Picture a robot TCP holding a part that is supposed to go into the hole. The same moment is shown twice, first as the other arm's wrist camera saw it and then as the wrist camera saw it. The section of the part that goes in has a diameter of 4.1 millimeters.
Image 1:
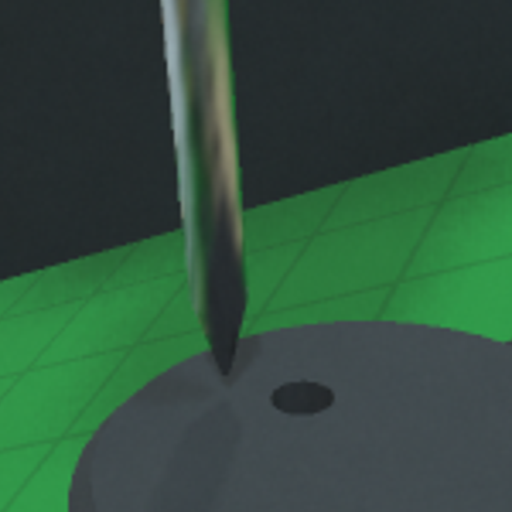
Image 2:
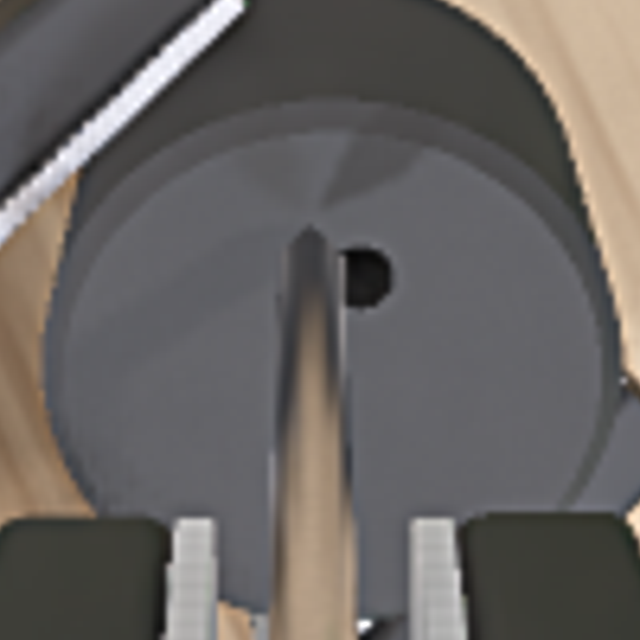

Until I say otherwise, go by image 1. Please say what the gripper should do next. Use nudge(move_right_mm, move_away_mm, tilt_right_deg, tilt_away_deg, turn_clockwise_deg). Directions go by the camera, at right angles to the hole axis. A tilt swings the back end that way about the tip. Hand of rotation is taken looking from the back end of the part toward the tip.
nudge(5.5, -0.9, 1, -1, 0)
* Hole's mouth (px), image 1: [302, 397]
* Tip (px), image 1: [225, 373]
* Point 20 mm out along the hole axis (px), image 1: [294, 138]
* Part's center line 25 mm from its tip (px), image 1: [197, 30]
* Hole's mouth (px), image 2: [360, 277]
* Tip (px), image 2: [309, 229]
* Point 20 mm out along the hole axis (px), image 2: [368, 413]
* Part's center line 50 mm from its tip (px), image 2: [314, 621]
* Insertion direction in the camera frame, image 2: [-0.01, -0.37, 0.93]
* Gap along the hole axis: 2 mm
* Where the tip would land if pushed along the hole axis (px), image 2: [309, 219]
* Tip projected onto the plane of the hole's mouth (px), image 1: [227, 395]

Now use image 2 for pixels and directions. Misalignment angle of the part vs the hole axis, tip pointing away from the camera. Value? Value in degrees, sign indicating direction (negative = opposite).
1
